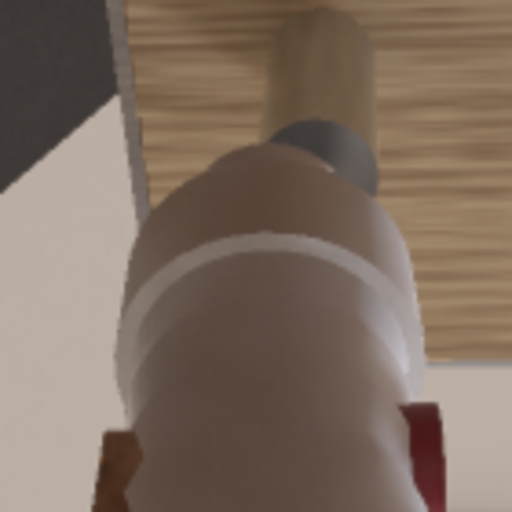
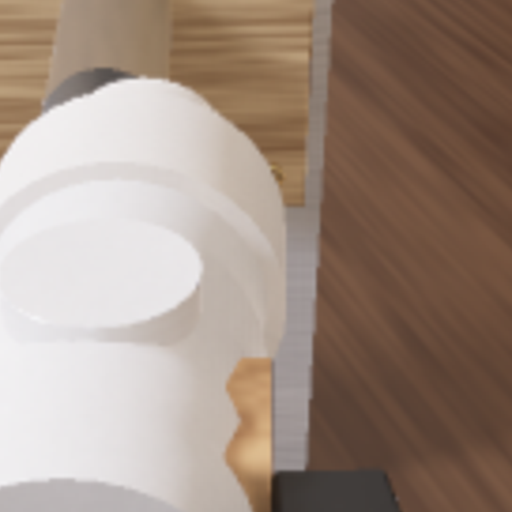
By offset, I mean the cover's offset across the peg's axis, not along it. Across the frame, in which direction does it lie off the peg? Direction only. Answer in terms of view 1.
left
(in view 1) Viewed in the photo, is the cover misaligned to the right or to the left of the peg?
Left
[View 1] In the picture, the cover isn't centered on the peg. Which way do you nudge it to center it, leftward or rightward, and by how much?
Rightward, 5 mm
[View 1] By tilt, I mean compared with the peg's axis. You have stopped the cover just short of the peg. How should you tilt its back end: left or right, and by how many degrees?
Left, 3°
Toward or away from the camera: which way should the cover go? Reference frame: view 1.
Toward the camera
